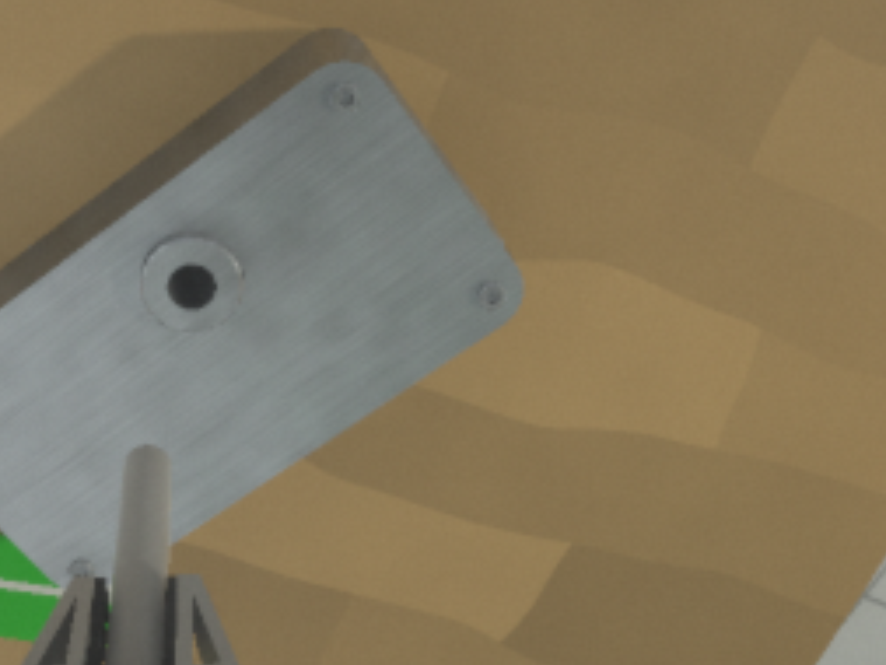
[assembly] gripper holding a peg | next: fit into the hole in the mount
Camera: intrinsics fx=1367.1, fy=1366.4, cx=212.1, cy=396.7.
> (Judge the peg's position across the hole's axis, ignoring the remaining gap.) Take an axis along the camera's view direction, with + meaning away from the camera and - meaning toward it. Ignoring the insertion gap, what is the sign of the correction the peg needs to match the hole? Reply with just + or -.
-
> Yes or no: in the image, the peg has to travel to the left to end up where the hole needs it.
No
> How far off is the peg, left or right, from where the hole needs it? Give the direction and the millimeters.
5.4 mm left
